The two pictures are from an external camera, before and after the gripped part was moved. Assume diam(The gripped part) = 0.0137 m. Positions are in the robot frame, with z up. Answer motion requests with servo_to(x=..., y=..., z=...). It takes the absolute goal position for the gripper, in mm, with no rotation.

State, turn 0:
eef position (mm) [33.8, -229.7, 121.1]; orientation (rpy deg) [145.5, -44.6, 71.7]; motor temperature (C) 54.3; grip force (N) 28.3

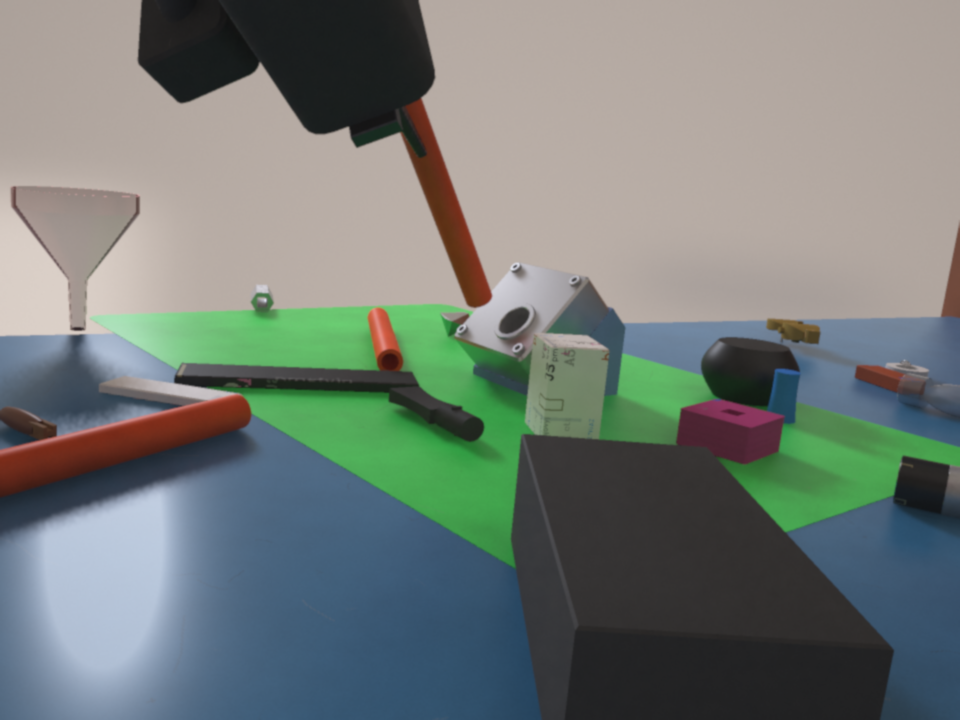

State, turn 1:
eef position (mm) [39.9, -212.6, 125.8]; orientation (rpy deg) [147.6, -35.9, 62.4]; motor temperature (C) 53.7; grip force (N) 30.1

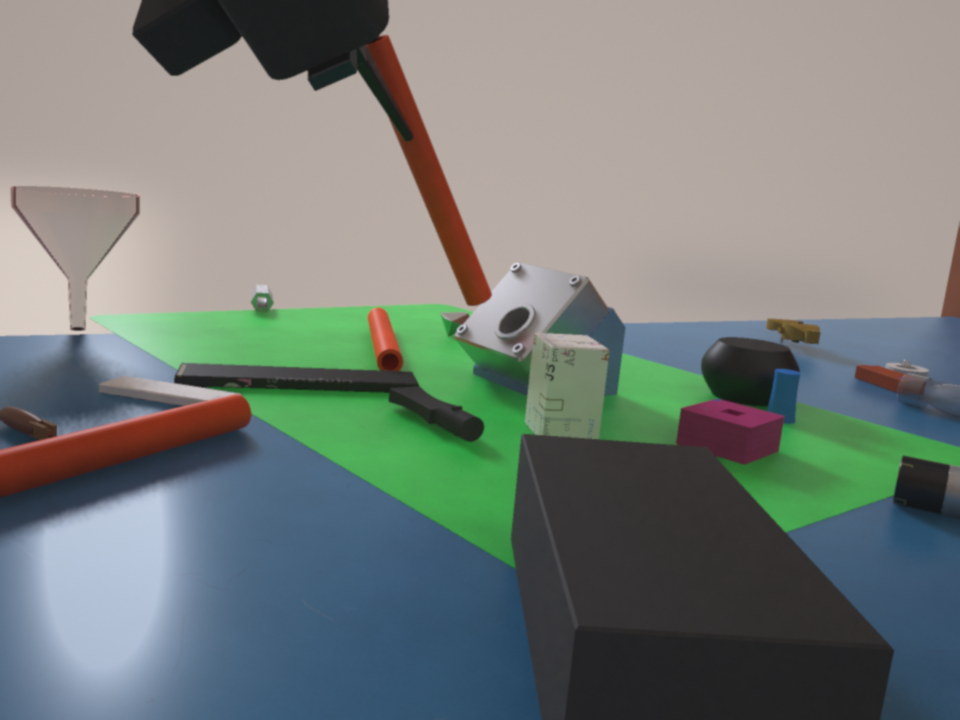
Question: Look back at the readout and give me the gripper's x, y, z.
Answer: [39.9, -212.6, 125.8]
